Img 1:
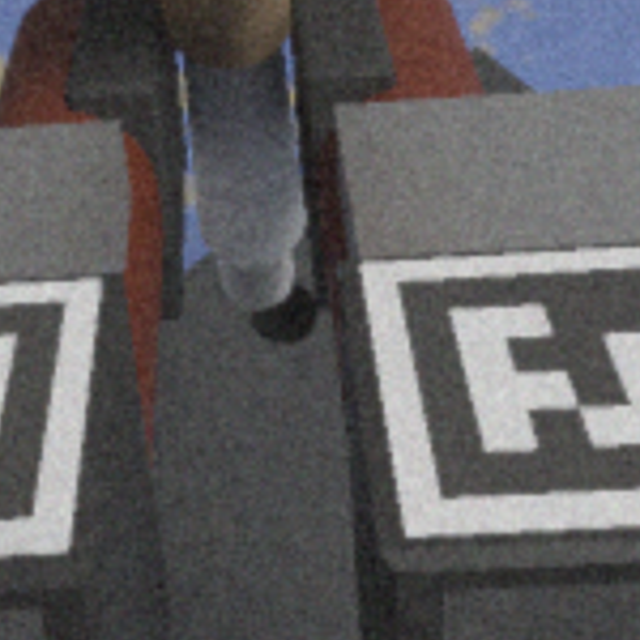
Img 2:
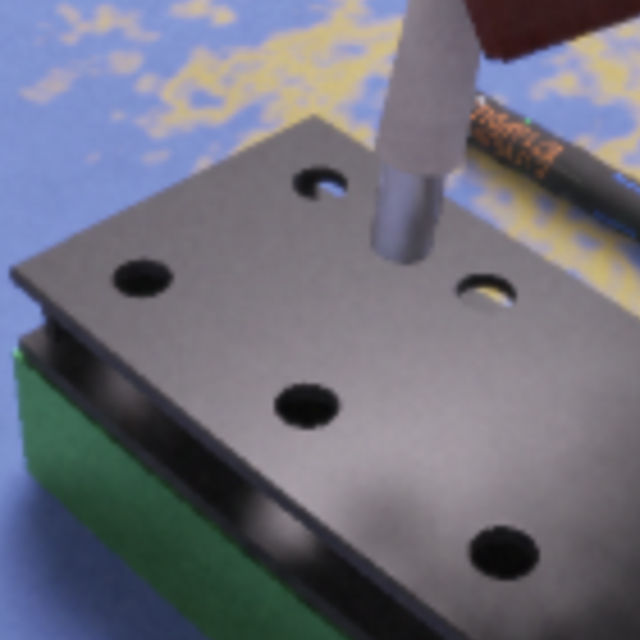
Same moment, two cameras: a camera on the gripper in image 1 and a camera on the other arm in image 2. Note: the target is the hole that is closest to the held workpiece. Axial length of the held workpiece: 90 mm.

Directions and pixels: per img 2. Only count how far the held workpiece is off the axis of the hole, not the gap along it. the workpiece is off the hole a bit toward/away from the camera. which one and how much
toward, 0.9 mm

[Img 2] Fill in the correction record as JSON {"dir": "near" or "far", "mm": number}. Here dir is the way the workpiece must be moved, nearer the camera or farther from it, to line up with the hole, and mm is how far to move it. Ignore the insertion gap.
{"dir": "far", "mm": 0.9}

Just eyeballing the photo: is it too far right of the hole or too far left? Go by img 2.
It's too far right.

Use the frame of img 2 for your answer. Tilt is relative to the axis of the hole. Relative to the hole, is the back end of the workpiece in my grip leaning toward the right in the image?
Yes

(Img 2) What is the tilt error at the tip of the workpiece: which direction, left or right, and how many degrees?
Left, 5.7°

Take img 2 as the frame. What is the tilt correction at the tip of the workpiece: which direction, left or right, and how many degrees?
Right, 5.7°
